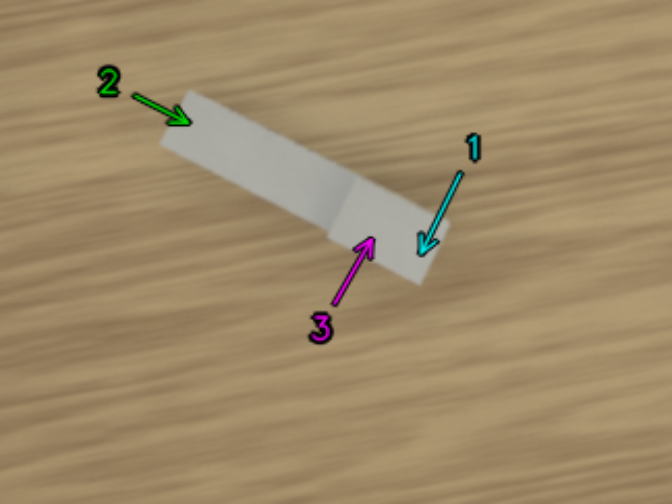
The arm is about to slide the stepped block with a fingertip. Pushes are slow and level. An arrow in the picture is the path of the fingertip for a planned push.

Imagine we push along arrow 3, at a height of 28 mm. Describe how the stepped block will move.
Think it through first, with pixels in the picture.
The push goes from (334, 303) to (371, 239).
In the picture, it goes mostly up.
The center of mass is at (329, 195). Projected to the push's height, it's at (324, 196).
The push's line passes right of the center of mass.
Pushing up, right of the center of mass, turns it counterclockwise.
Answer: It slides, and turns counterclockwise by about 25° (seen from above).
